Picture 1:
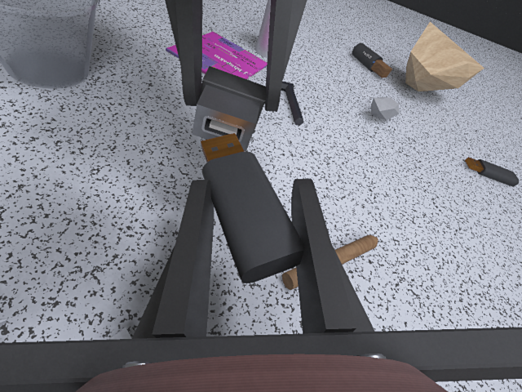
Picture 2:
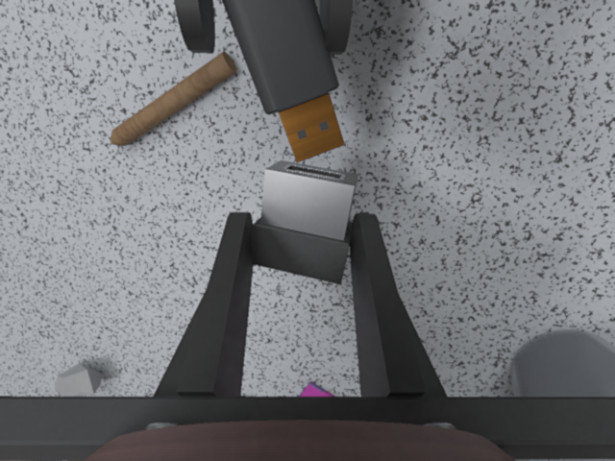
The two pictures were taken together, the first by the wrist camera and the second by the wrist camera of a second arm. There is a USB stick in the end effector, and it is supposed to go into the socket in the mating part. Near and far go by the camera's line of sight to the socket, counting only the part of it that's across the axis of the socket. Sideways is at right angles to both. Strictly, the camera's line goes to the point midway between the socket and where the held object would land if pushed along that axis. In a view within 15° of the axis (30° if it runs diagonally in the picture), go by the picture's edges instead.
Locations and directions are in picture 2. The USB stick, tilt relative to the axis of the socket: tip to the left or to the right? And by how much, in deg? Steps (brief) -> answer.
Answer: Tip at [319, 152]
30 mm back along its center line: [272, 12]
If it were straight, that would be at [342, 4]
The difference has a component of 67.7 px to the left
At about 4.91 px/mm, that's 67.7 / 4.91 = 13.8 mm
Its tail end leans asin(13.8 / 30) = 27° that way, so its tip points to the right
=> Right, 27°
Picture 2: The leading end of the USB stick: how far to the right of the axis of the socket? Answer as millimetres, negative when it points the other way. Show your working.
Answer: Tip at [319, 152], socket at [314, 171]
Gap along the axis ≈ 4.2 mm
Pushed straight in, it lands at [317, 170]
Its miss has a component of 2.6 px to the right
Scale that way ≈ 4.17 px/mm
Offset = 2.6 / 4.17 = 0.6 mm
=> 0.6
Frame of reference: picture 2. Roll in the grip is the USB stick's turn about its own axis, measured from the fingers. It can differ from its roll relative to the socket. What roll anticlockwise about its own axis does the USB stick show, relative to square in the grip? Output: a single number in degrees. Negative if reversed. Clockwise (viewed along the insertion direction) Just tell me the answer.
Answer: 1
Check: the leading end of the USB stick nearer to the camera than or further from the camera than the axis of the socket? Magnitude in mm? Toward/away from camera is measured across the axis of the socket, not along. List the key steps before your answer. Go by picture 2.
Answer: Picture 2: tip at [319, 152], socket at [314, 171]
Picture 1: tip at [218, 141], socket at [223, 129]
Let g be the gap along the axis, d the offset away from picture 2's camera, and s the offset to the right in picture 2
s ≈ 0.6 mm
In picture 2 it looks 4.6 mm out along the axis: 0.98 g + 0.22 d = 4.6
In picture 1 it looks 4.4 mm out along the axis: 0.61 g + 0.78 d + 0.15 s = 4.4
Solving: g = 4.2 mm, d = 2.2 mm
=> Further, 2.2 mm
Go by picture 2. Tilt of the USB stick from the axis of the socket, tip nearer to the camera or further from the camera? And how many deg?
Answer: Further, 2°
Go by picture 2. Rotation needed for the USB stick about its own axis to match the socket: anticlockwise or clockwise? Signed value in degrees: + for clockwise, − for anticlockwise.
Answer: 18
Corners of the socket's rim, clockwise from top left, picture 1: [206, 117], [242, 129], [238, 140], [203, 129]
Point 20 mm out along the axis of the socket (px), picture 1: [210, 169]
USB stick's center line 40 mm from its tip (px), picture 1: [261, 236]
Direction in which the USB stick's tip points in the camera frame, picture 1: [-0.37, -0.72, 0.58]
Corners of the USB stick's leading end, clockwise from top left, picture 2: [295, 160], [341, 142], [345, 145], [296, 163]
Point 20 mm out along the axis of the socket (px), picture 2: [327, 80]
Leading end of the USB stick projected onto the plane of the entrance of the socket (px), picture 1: [220, 134]
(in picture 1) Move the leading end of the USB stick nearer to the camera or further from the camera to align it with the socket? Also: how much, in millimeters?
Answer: Nearer, 2.3 mm
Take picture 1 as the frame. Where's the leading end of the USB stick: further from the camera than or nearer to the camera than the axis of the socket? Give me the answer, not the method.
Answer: Further
